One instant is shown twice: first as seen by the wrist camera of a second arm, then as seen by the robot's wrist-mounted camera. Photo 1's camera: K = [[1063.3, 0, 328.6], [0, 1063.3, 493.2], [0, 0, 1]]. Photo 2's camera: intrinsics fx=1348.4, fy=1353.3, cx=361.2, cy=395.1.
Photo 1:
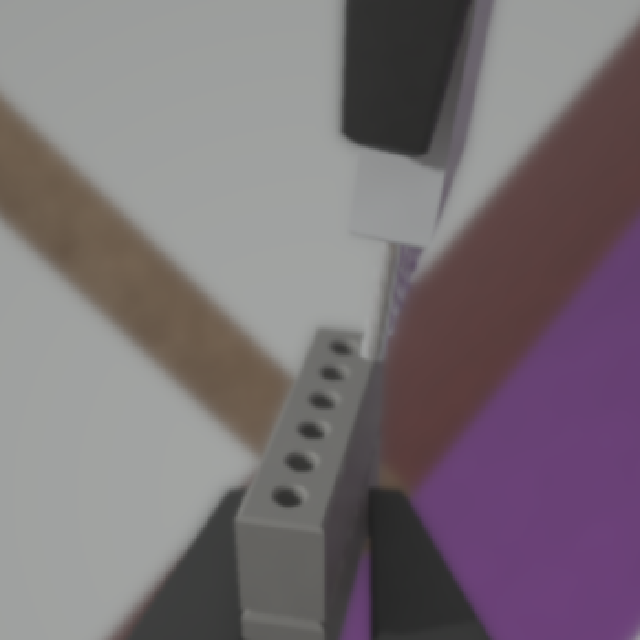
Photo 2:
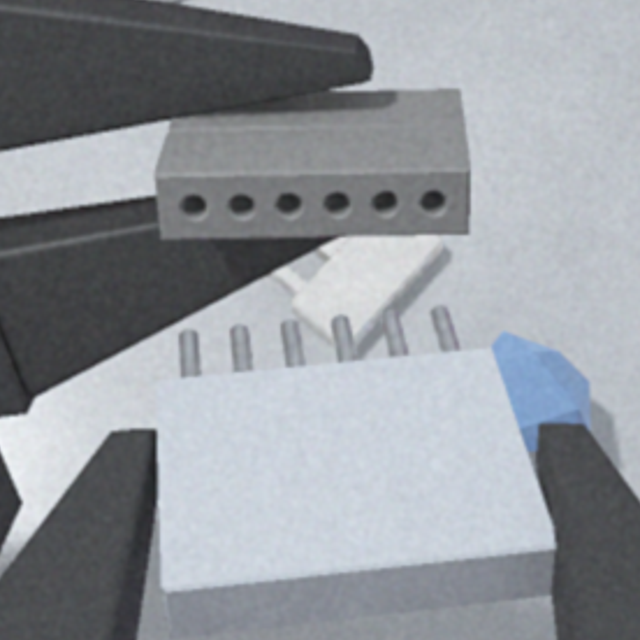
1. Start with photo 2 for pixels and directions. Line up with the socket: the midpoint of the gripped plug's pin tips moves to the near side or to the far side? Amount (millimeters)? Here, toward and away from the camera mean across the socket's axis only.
7 mm to the near side
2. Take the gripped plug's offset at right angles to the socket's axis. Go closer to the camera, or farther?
Closer.
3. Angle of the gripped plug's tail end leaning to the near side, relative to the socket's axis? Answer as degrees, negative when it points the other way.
-5
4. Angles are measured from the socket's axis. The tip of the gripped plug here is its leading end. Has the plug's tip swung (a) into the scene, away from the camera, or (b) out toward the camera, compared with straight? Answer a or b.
b
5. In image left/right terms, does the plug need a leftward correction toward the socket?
Yes
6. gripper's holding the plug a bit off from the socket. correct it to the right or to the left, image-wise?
to the left
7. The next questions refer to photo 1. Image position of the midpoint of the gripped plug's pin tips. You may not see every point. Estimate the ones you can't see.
(395, 298)
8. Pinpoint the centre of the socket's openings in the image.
(319, 413)
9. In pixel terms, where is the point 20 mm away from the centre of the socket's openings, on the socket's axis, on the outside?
(318, 220)
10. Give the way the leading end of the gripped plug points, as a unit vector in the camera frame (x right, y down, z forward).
[-0.13, 0.84, 0.53]
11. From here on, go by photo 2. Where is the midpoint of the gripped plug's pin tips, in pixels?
(315, 324)
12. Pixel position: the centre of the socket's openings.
(313, 205)
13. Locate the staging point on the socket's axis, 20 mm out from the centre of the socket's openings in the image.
(304, 299)
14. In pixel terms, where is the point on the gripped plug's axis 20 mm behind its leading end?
(338, 456)
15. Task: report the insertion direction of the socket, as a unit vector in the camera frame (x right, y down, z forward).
[0.01, -0.55, 0.83]
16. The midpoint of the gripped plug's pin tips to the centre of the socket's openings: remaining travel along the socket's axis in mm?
13 mm
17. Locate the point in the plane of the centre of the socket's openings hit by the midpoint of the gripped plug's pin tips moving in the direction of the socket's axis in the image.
(319, 263)
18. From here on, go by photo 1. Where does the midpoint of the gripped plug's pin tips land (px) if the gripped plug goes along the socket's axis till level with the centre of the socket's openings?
(389, 420)
